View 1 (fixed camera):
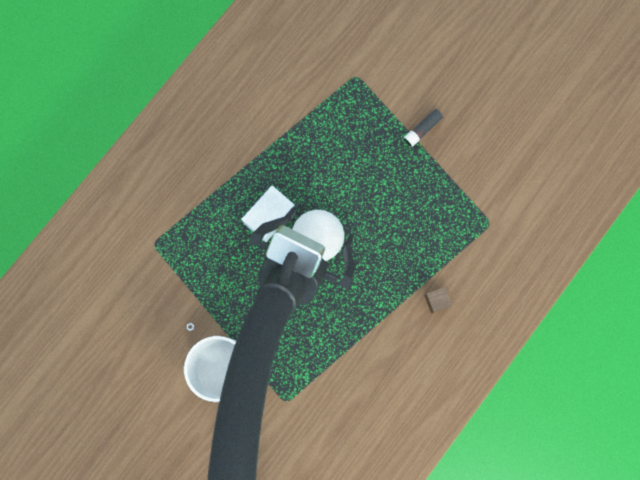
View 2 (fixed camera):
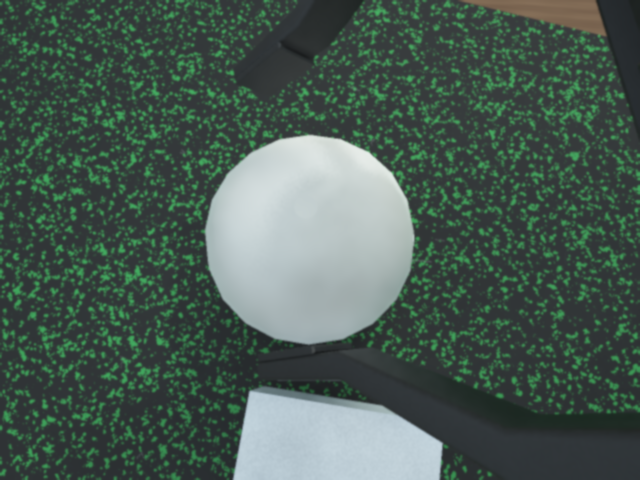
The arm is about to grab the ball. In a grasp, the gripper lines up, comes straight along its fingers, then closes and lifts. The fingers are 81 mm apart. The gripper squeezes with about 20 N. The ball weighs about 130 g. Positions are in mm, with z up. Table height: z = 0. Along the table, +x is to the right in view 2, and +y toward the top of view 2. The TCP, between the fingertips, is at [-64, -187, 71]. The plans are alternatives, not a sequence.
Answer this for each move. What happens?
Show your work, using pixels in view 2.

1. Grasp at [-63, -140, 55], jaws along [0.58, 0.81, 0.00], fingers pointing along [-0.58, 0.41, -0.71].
Open fingertips: [205, 189] and [343, 19]
Their height above the table: 55 mm
Way in: a finger hits the ball at [257, 217].
Answer: A finger hits the ball on the way in.

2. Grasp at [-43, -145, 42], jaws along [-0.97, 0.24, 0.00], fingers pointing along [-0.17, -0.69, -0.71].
Open fingertips: [230, 107] and [439, 153]
Their height above the table: 42 mm
Way in: clear.
Between the pads: nothing. They close 2 mm short of it.
Answer: The fingers miss it, and close on air.
